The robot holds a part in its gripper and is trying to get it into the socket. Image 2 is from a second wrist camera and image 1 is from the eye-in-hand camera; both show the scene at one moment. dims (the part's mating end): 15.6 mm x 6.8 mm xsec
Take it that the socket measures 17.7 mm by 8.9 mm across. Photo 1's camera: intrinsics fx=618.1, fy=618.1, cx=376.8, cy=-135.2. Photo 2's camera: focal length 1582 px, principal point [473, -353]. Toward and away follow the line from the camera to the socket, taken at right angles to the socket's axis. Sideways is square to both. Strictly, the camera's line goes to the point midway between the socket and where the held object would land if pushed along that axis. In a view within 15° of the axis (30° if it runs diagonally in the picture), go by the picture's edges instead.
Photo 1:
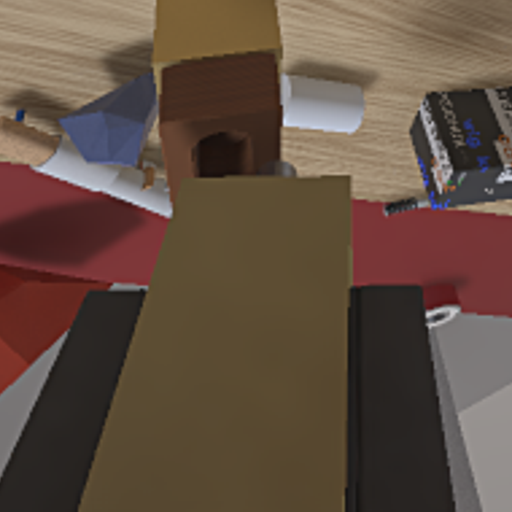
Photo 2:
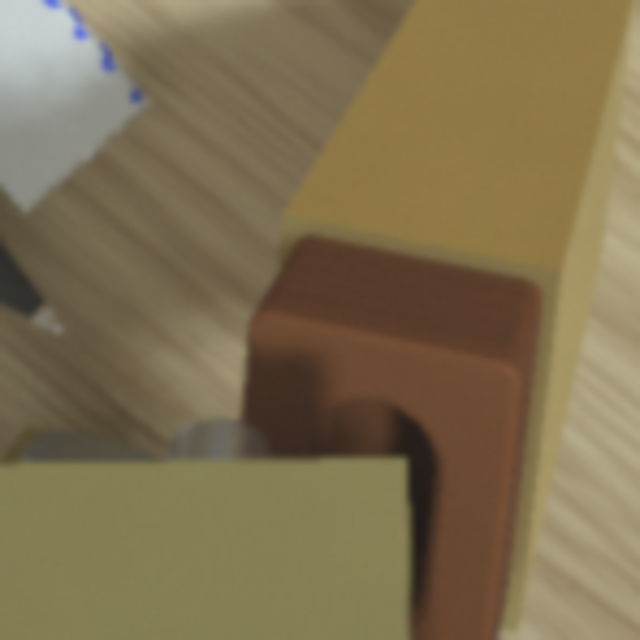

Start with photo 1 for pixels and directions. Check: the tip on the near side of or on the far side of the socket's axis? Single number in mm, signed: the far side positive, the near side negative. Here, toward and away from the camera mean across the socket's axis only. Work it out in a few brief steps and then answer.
Photo 1: tip at [279, 192], socket at [224, 163]
Photo 2: tip at [223, 499], socket at [364, 522]
Let g be the gap along the axis, d the offset away from photo 1's camera, and s the offset to the right in photo 1
s ≈ 8.5 mm
In photo 1 it looks 5.7 mm out along the axis: 0.87 g + 0.48 d - 0.02 s = 5.7
In photo 2 it looks 2.2 mm out along the axis: 0.65 g - 0.73 d + 0.2 s = 2.2
Solving: g = 4.8 mm, d = 3.6 mm
So: 3.6
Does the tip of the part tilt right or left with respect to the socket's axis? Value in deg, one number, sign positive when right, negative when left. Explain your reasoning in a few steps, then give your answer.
Tip at [279, 192]
30 mm back along its center line: [248, 405]
If it were straight, that would be at [304, 421]
The difference has a component of 55.9 px left
At about 8.26 px/mm, that's 55.9 / 8.26 = 6.8 mm
Its back end leans asin(6.8 / 30) = 13° that way, so its tip points right
So: 13
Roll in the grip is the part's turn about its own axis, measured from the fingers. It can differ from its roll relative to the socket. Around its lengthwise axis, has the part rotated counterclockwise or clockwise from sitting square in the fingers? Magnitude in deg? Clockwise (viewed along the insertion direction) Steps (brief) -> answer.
Across its tip, its midline runs from [260, 192] to [298, 191]
Square in the fingers, that would run from [260, 192] to [298, 191]
So it's rolled about 0°
So: 0°
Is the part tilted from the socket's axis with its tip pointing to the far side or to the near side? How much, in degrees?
13° to the far side
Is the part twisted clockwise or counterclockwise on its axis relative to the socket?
Counterclockwise
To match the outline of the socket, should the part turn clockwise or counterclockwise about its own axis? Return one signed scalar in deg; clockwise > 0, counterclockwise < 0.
4
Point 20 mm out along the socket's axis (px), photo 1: [230, 298]
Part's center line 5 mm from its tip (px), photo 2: [213, 569]
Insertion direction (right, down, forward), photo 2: [0.19, -0.15, 0.97]
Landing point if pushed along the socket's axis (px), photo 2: [247, 452]
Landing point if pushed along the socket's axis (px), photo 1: [276, 165]
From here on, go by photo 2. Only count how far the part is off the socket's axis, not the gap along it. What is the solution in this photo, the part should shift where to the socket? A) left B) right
B
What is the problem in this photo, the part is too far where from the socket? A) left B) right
A
